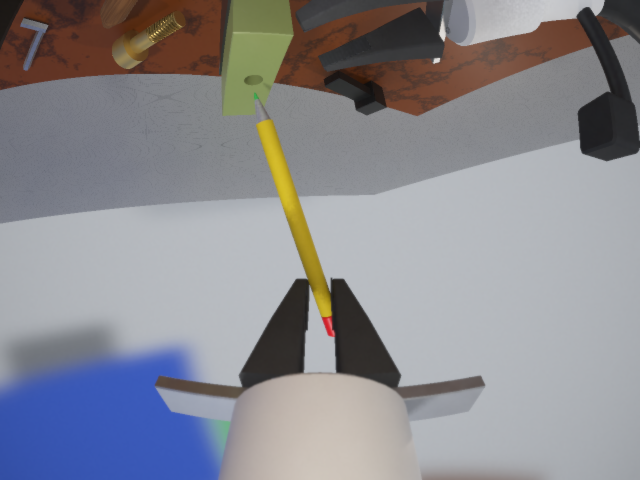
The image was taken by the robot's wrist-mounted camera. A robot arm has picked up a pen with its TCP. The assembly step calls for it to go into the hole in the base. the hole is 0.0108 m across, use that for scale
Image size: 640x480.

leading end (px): [254, 92]
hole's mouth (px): [253, 80]
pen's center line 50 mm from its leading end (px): [282, 179]
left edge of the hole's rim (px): [243, 81]
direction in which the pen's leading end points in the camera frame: [-0.31, -0.93, -0.18]
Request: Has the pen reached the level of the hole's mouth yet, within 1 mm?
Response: no
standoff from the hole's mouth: 12.0 mm
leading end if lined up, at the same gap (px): [254, 97]
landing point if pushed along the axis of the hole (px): [253, 74]
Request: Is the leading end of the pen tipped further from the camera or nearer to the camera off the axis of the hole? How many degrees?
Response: nearer, 9°
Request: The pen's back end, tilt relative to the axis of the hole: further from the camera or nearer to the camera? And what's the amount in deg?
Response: further, 9°
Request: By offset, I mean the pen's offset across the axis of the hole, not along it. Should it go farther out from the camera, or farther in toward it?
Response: Farther out from the camera, 5.4 mm.
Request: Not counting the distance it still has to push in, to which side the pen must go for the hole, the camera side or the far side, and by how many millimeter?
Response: To the far side, 5.4 mm.
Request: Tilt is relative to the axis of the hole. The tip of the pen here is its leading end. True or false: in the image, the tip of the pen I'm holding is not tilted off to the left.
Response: False
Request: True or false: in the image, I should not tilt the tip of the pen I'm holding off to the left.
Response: True
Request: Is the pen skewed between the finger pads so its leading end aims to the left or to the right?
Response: left
